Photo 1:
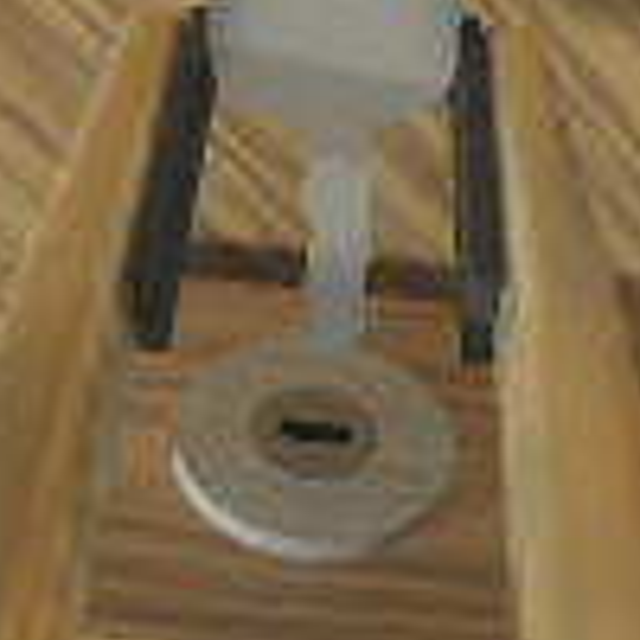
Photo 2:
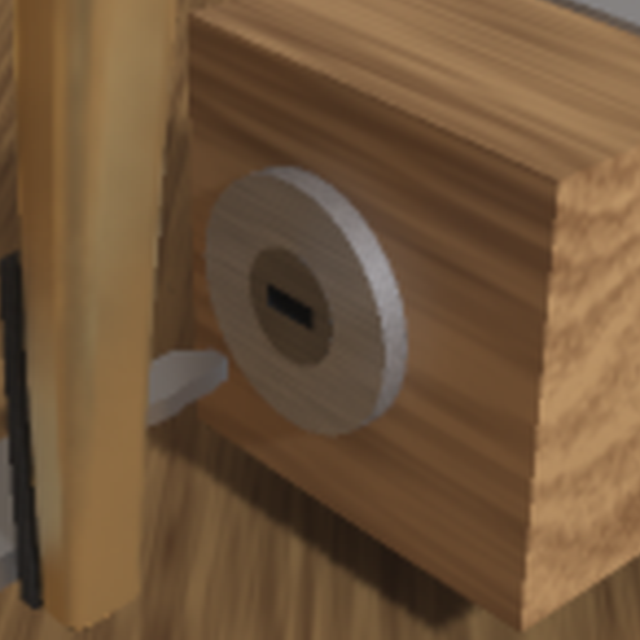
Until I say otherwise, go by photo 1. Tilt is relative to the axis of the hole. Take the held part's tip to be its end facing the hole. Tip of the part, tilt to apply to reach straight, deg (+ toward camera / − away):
2°
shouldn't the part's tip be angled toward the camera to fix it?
yes
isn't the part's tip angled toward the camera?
no
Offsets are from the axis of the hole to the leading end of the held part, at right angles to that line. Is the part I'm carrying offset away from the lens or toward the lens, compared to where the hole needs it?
It's offset away from the lens.
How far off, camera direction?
3.0 mm too far from the camera.
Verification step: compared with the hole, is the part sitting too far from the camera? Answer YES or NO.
YES
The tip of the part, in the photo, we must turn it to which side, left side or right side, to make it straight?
left
